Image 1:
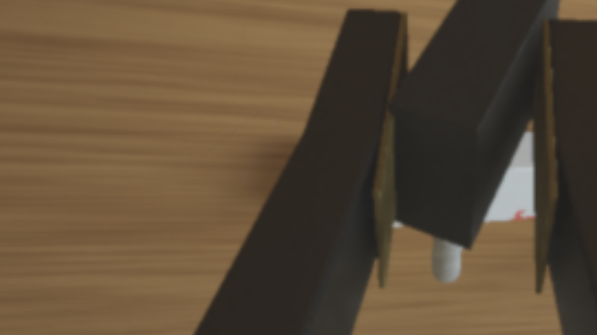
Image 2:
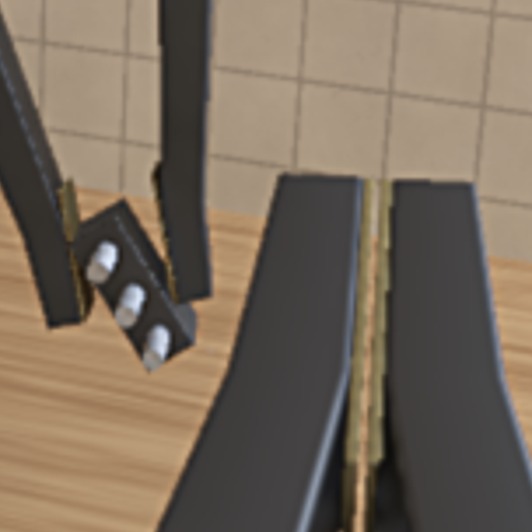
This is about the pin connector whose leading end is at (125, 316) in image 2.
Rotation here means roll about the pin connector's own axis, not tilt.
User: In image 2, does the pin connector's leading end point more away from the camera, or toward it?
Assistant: toward
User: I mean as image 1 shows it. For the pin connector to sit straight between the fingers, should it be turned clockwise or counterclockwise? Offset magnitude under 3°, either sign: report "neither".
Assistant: counterclockwise
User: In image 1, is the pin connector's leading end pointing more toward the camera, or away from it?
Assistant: away
